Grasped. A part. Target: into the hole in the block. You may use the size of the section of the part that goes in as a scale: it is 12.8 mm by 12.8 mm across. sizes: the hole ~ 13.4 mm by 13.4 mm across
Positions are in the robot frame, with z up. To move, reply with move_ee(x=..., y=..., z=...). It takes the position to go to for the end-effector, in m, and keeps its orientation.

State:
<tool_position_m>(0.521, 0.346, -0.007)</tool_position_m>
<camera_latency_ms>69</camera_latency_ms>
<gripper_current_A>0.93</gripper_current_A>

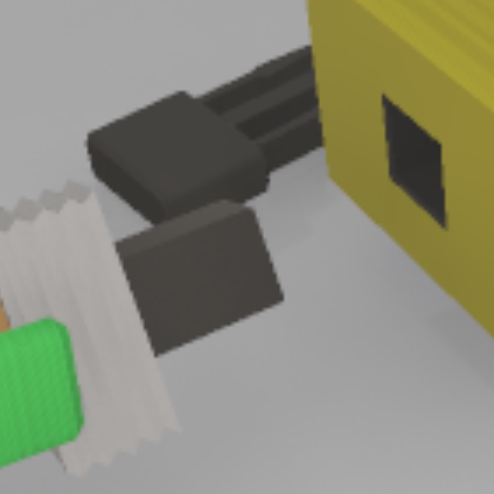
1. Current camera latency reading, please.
69 ms
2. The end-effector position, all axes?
(0.521, 0.346, -0.007)
